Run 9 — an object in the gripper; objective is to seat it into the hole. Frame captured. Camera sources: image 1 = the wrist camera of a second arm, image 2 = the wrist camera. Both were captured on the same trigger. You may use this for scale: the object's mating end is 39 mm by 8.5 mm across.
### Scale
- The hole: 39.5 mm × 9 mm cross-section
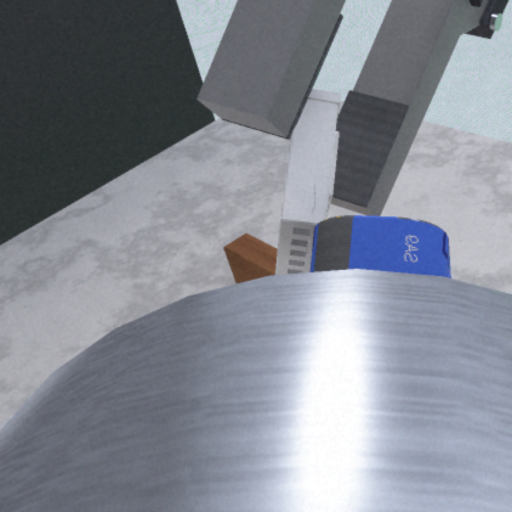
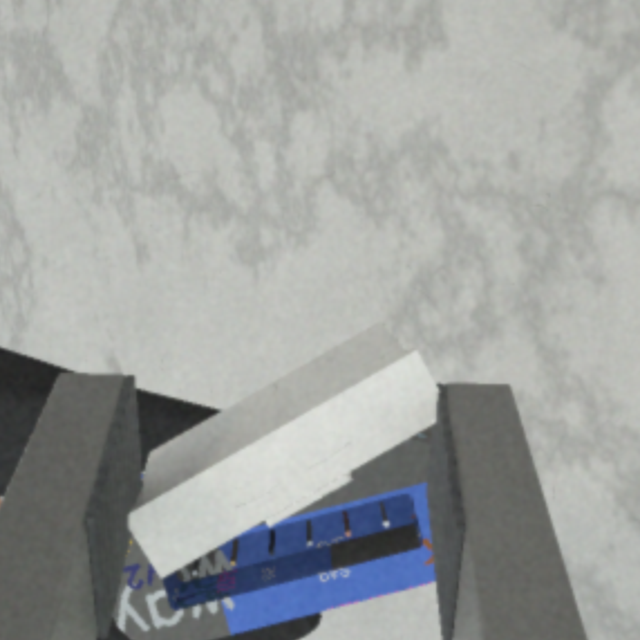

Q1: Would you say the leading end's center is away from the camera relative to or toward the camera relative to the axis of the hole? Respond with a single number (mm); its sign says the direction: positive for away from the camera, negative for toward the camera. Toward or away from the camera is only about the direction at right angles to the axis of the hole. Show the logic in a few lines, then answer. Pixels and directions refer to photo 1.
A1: Photo 1: leading end at (297, 258), hole at (398, 267)
Photo 2: leading end at (279, 411), hole at (290, 552)
Let g be the gap along the axis, d the offset away from photo 1's camera, and s the offset to the right in photo 1
s ≈ -21.0 mm
In photo 1 it looks 0.4 mm out along the axis: 0.95 g - 0.3 d - 0.02 s = 0.4
In photo 2 it looks -1.7 mm across the axis (right is positive): 0.91 d + 0.42 s = -1.7
Solving: g = 2.4 mm, d = 7.8 mm
So: 7.8
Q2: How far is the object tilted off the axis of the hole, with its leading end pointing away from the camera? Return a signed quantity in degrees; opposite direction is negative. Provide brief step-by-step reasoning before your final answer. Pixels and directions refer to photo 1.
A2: Leading end at (297, 258)
20 mm back along its center line: (307, 172)
If it were straight, that would be at (306, 170)
The difference has a component of 1.8 px away from the camera
At about 1.91 px/mm, that's 1.8 / 1.91 = 0.9 mm
Its back end leans asin(0.9 / 20) = 3° that way, so its leading end points toward the camera
So: -3
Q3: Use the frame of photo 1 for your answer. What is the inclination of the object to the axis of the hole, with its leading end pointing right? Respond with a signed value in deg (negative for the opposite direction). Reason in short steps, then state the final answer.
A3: Leading end at (297, 258)
20 mm back along its center line: (307, 172)
If it were straight, that would be at (306, 170)
The difference has a component of 0.9 px right
At about 4.65 px/mm, that's 0.9 / 4.65 = 0.2 mm
Its back end leans asin(0.2 / 20) = 1° that way, so its leading end points left
So: -1
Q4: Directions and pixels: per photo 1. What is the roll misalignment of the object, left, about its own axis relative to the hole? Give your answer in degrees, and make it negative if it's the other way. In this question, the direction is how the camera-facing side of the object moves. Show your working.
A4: Across its leading end, its midline runs from (276, 255) to (317, 261)
Matched to the hole, that would run from (277, 257) to (317, 259)
So it's rolled about 15° right
So: -15
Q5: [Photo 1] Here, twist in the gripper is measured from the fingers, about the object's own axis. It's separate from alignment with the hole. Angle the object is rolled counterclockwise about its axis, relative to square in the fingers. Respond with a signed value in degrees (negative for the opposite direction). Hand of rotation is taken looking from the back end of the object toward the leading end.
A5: 31
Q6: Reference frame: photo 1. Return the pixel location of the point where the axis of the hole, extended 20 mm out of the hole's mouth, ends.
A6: (405, 176)
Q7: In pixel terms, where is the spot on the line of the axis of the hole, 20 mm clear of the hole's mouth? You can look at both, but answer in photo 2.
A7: (290, 607)
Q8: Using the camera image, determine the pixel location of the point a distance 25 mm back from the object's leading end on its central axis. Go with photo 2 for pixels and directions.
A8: (286, 458)
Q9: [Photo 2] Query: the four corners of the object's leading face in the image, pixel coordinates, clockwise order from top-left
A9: (147, 453), (382, 319), (410, 369), (177, 502)
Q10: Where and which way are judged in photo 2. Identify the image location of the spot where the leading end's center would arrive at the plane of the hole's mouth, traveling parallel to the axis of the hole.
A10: (279, 407)
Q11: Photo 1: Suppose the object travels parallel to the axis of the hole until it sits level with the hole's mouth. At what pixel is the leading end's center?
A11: (296, 269)
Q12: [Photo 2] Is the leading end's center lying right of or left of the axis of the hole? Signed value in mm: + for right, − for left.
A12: -2.0
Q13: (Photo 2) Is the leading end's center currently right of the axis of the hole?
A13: no
